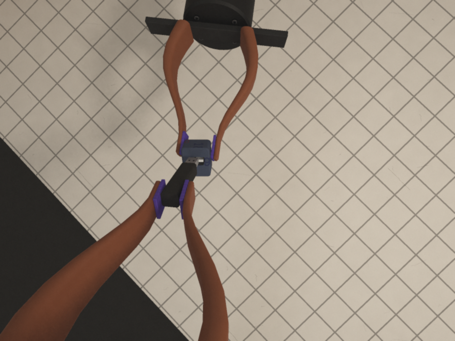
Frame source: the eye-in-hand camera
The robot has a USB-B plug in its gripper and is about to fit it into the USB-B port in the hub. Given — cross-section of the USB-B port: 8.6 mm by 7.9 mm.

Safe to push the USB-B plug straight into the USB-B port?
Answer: Not yet. Swing the USB-B plug's rear end 8.1 degrees right and 2.6 degrees farther from the camera, pivoting on its tip. Shift the USB-B plug 4.2 mm right and 1.4 mm farther from the camera. Then slide it straight in.

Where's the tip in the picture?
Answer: (193, 161)

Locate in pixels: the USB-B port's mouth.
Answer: (199, 161)

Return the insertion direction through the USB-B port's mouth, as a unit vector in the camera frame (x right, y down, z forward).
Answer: [0.02, -0.54, 0.84]

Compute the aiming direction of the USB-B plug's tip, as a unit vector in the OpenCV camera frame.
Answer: [0.14, -0.46, 0.87]

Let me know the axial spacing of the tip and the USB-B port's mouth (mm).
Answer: 4.6

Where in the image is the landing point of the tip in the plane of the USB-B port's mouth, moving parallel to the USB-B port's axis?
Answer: (194, 158)

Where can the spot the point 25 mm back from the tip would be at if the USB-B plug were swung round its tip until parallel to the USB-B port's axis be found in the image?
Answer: (188, 179)
